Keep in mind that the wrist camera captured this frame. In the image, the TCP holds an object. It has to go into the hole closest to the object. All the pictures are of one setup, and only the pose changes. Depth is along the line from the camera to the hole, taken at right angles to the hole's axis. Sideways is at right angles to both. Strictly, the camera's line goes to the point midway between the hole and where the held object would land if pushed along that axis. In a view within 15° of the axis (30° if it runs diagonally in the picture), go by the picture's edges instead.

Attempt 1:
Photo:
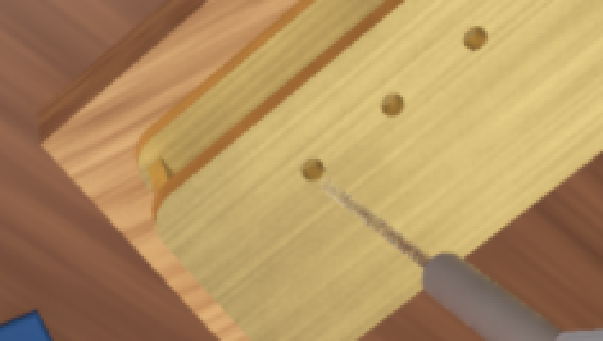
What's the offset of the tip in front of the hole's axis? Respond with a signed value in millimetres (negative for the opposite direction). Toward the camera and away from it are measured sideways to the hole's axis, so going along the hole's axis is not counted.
2.5
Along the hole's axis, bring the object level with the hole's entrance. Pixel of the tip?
(305, 156)
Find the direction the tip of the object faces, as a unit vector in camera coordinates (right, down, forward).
[-0.32, -0.45, 0.83]
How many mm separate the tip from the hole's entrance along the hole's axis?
11.2 mm

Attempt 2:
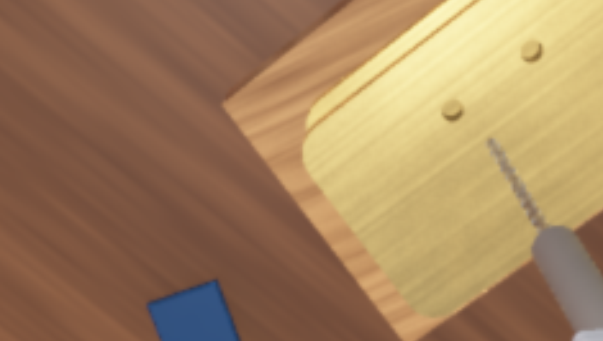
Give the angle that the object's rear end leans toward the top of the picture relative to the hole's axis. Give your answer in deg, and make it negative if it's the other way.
-8.8
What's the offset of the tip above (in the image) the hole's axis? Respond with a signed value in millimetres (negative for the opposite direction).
0.3
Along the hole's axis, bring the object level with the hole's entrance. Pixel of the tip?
(474, 108)
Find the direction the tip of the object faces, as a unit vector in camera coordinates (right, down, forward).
[-0.05, -0.53, 0.85]
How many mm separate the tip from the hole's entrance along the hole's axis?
Hard to tell from nearly end-on: probably 11 to 38 mm. A side view would settle it.

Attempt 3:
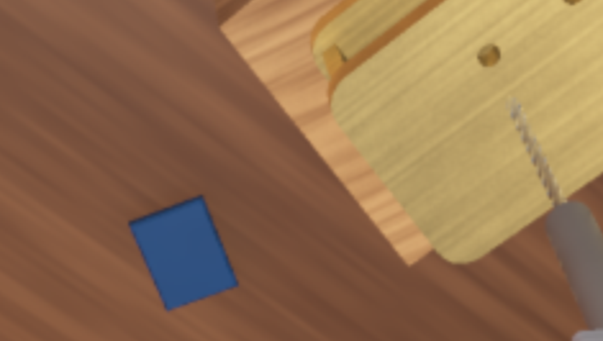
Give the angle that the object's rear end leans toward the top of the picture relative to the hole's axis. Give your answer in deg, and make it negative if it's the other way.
-2.8
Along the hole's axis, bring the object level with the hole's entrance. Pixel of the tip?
(482, 55)
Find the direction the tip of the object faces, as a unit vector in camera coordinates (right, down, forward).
[-0.02, -0.59, 0.81]
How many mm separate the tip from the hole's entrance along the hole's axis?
19.6 mm

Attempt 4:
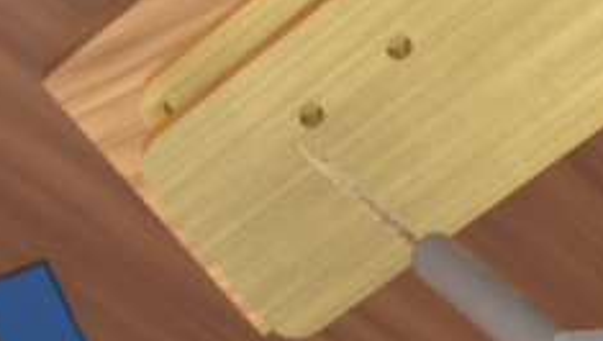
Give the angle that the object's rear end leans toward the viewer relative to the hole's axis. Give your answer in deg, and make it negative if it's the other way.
-6.2
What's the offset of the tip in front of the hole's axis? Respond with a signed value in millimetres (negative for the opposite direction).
-3.6
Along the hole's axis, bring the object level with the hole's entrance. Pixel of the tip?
(300, 144)
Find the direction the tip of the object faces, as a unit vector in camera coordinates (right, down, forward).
[-0.35, -0.51, 0.79]
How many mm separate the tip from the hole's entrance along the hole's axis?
0.5 mm

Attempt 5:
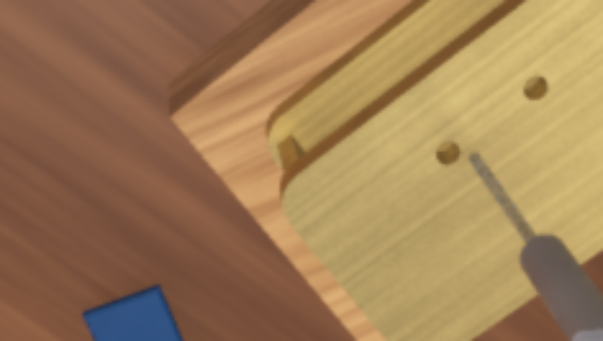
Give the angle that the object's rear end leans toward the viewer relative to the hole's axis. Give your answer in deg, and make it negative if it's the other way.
0.4
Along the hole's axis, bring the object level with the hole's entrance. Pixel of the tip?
(470, 152)
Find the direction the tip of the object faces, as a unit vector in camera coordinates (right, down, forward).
[-0.08, -0.51, 0.86]
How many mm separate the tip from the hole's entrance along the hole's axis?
0.2 mm

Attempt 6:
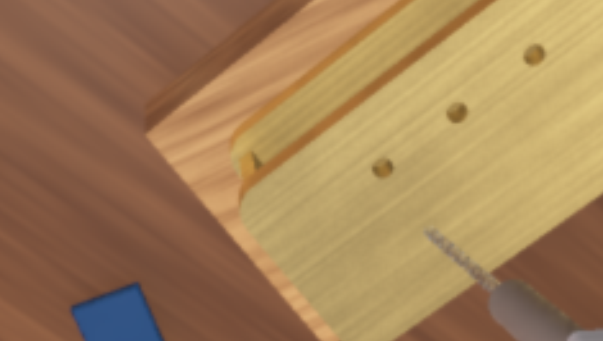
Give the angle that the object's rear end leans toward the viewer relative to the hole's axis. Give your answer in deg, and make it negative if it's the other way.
6.0
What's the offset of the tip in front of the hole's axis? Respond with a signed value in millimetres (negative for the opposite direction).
2.2
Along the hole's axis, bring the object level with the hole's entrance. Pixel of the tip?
(391, 151)
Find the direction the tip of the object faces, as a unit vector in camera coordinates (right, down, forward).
[-0.14, -0.39, 0.91]
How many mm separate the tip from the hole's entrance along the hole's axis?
34.5 mm

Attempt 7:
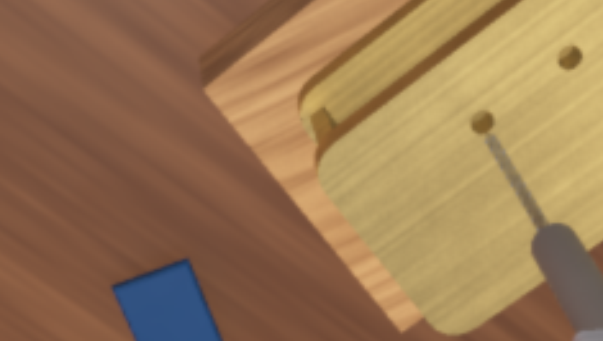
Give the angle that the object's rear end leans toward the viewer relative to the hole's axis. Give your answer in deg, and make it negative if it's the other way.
-0.3
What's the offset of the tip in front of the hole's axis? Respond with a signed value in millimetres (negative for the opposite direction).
-0.1
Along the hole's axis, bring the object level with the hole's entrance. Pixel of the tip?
(481, 123)
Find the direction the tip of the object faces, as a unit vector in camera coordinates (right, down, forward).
[-0.05, -0.54, 0.84]
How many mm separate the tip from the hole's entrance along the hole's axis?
4.6 mm

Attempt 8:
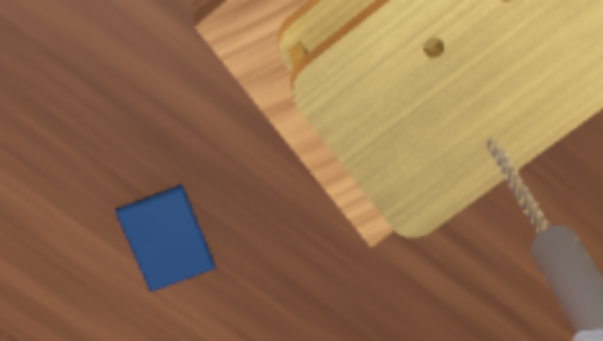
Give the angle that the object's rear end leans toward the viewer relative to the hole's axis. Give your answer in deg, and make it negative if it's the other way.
0.0
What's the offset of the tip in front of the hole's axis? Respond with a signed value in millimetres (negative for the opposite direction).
0.0
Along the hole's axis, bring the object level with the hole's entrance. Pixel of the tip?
(433, 47)
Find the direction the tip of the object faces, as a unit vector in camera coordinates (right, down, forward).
[-0.05, -0.53, 0.85]
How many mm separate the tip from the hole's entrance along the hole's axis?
47.8 mm
